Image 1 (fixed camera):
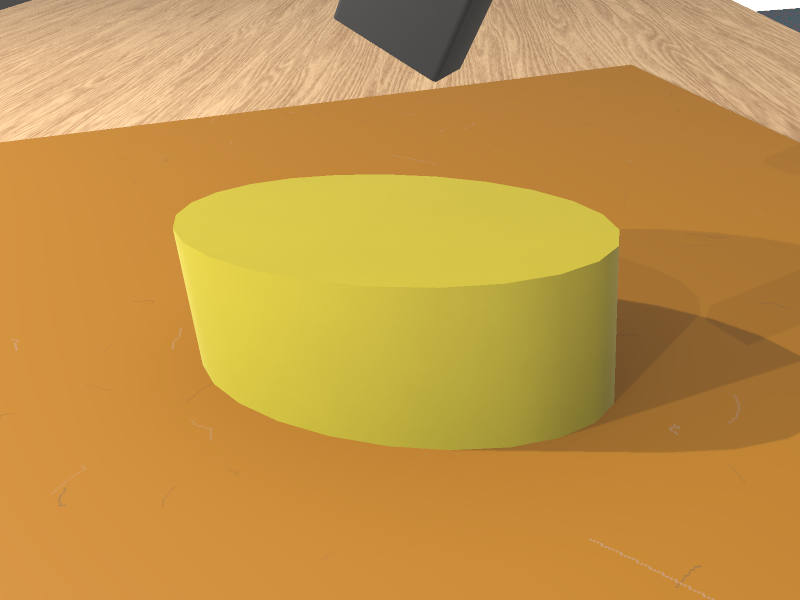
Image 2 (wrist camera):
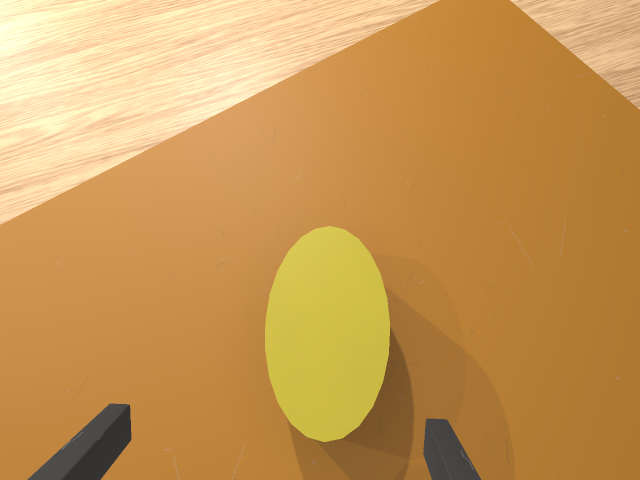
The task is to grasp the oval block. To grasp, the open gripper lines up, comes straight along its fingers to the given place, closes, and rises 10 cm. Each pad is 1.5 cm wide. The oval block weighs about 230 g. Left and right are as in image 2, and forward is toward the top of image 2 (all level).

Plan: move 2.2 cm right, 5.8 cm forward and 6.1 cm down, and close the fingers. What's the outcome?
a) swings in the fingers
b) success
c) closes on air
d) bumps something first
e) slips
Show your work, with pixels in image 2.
Open fingertips: (234, 304) and (427, 312)
Their height above the table: 3.8 cm
Way in: clear.
The fingers overlap it by 0.8 cm from their tips.
Width at the pads: 6.8 cm
Once gripped, the pads press on it head-on.
Weight: about 230 g
Center of mass: (327, 329)
The pads can hold that.
Answer: b
